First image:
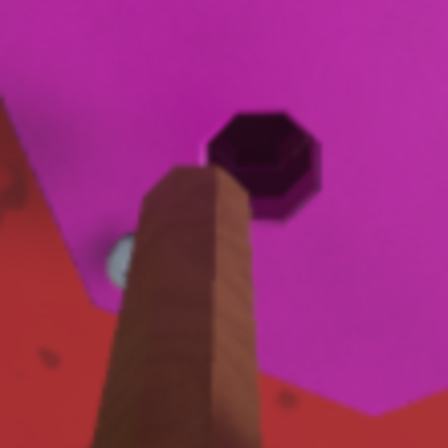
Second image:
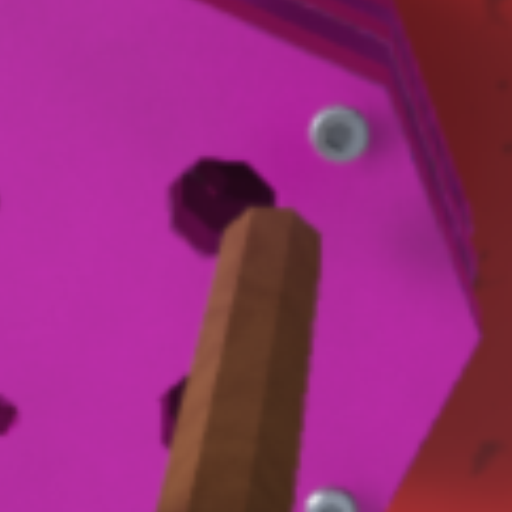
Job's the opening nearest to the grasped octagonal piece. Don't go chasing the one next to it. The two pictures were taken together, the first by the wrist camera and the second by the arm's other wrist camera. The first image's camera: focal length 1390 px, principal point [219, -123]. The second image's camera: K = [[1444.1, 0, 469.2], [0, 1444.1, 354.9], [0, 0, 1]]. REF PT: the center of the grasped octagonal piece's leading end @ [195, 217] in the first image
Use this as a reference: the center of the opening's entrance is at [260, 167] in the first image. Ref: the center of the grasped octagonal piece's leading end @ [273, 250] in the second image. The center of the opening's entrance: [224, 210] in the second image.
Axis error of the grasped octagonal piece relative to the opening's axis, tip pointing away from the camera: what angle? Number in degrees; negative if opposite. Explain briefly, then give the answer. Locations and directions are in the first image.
If it were straight, the grasped octagonal piece would be seen about 20° from end-on
It's seen about 17° from end-on
Its rear end leans 20 - 17 = 3° nearer to the camera, so its tip points further from the camera
Final answer: 3
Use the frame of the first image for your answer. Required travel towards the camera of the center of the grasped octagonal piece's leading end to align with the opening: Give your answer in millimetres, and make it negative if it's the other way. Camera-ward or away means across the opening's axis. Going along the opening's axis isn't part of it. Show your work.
The first image: tip at [195, 217], opening at [260, 167]
The second image: tip at [273, 250], opening at [224, 210]
Let g be the gap along the axis, d the offset away from the first image's camera, and s the offset to the right in the first image
s ≈ -7.1 mm
In the first image it looks 4.5 mm out along the axis: 0.32 g + 0.95 d + 0.07 s = 4.5
In the second image it looks 2.8 mm out along the axis: 0.4 g - 0.88 d + 0.26 s = 2.8
Solving: g = 13.3 mm, d = 0.8 mm
Final answer: 0.8
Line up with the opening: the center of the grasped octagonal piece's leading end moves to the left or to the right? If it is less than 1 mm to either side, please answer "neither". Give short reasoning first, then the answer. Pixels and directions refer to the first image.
Tip at [195, 217], opening at [260, 167]
Gap along the axis ≈ 13.4 mm
Pushed straight in, it lands at [198, 175]
Its miss has a component of 62.9 px to the left
Scale that way ≈ 8.8 px/mm
Offset = 62.9 / 8.8 = 7.1 mm
Final answer: Right
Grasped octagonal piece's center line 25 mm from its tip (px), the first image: [189, 306]
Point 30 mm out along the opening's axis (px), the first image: [269, 271]
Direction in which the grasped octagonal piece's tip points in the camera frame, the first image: [0.01, -0.06, 1.00]
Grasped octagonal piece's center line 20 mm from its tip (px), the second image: [257, 340]
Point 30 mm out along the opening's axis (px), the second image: [191, 321]
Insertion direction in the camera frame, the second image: [-0.03, -0.48, 0.88]
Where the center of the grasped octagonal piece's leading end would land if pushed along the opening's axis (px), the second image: [282, 205]
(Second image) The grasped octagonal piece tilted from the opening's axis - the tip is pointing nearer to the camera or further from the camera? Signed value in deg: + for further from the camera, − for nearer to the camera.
-3
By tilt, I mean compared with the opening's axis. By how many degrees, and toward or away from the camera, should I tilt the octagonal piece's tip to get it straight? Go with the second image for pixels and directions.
3 degrees, away from the camera.
